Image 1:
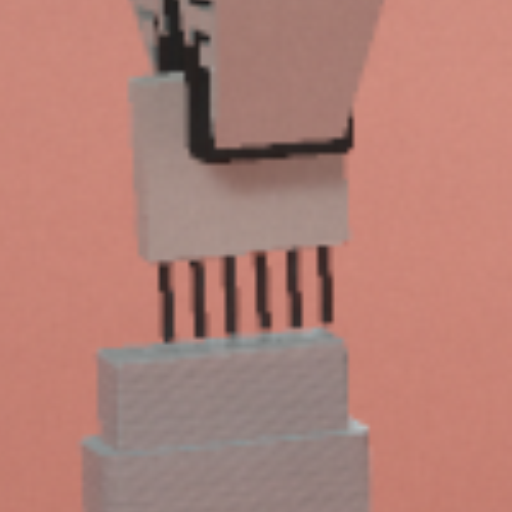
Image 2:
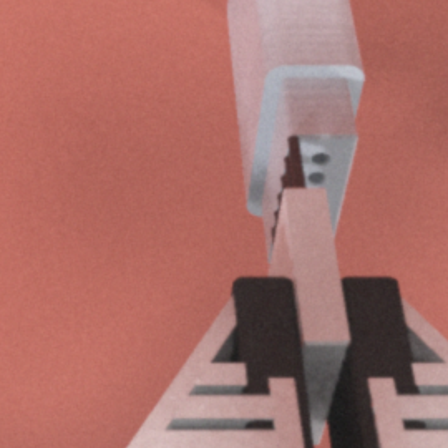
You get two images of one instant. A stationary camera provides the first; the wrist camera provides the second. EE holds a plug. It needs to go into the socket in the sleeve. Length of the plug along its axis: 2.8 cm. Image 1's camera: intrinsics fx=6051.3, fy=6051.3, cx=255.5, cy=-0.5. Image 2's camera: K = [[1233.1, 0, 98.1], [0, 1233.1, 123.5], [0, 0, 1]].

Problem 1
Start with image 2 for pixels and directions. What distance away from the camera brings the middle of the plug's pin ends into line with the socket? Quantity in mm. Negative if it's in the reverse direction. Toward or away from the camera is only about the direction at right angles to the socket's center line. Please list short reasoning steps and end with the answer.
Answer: Image 2: leading end at [284, 186], socket at [310, 205]
Image 1: leading end at [248, 331], socket at [221, 344]
Let g be the gap along the axis, d the offset away from image 2's camera, and s the offset to the right in image 2
s ≈ -2.8 mm
In image 2 it looks -2.7 mm out along the axis: 0.79 g + 0.61 d + 0.01 s = -2.7
In image 1 it looks 3.0 mm across the axis (right is positive): -0.88 d + 0.47 s = 3.0
Solving: g = 0.4 mm, d = -4.9 mm
So: 4.9

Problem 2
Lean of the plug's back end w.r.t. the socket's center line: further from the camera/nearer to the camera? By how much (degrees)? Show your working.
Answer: If it were straight, the plug would be seen about 52° from end-on
It's seen about 53° from end-on
Its back end leans 53 - 52 = 1° further from the camera, so its leading end points nearer to the camera
So: 1 degree further

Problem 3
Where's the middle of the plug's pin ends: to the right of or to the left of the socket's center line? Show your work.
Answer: Leading end at [284, 186], socket at [310, 205]
Gap along the axis ≈ 0.3 mm
Pushed straight in, it lands at [284, 184]
Its miss has a component of 23.3 px to the left
Scale that way ≈ 8.37 px/mm
Offset = 23.3 / 8.37 = 2.8 mm
So: Left
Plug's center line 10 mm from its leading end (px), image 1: [243, 238]
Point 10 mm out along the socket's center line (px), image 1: [217, 250]
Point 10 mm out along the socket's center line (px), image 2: [320, 273]
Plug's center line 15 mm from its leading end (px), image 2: [298, 292]
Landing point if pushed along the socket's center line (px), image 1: [248, 334]
